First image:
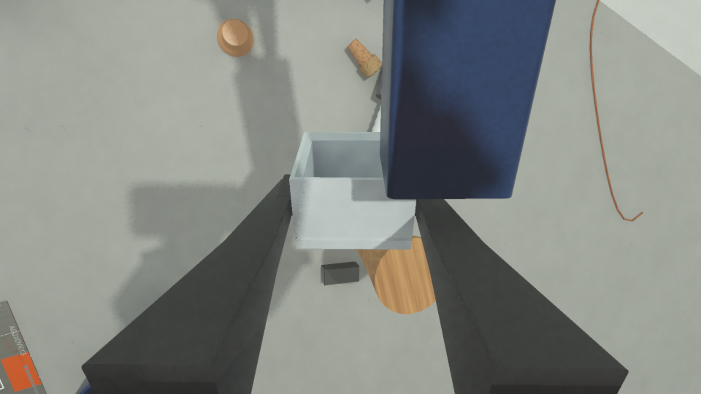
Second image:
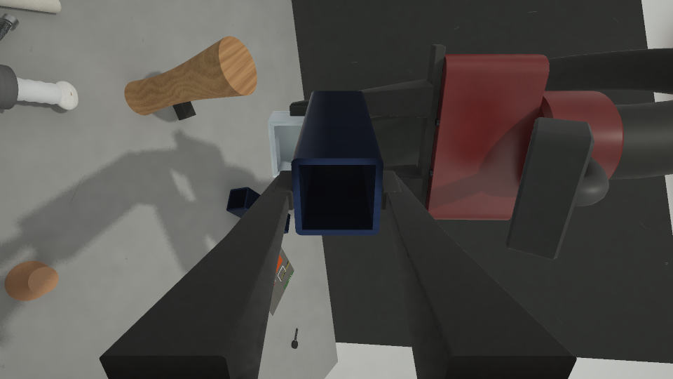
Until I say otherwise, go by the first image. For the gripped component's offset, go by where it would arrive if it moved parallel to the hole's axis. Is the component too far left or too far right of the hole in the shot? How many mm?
Right, 25.3 mm
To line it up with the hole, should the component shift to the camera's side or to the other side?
the other side
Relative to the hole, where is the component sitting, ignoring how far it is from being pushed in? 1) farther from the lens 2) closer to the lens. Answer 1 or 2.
2
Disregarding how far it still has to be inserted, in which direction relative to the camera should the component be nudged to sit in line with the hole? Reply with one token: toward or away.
away
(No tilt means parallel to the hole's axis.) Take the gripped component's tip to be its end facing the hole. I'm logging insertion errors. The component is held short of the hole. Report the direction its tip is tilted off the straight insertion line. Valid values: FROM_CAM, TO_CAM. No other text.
TO_CAM
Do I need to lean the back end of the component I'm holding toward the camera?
Yes.
